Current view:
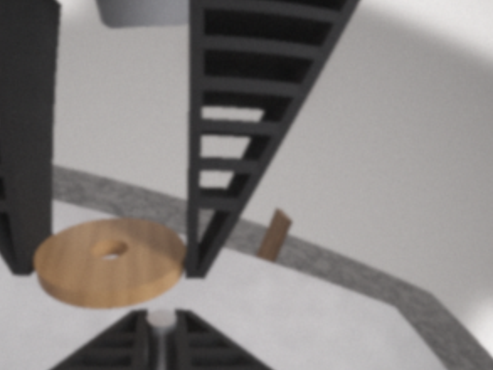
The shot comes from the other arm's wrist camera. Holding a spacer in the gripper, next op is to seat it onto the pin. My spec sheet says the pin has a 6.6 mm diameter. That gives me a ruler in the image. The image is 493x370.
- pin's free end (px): (161, 317)
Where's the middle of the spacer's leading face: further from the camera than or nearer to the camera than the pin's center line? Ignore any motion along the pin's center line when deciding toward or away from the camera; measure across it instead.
further
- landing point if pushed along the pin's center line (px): (114, 308)
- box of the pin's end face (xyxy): [147, 309, 176, 326]
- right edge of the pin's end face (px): (175, 317)
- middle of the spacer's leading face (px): (110, 265)
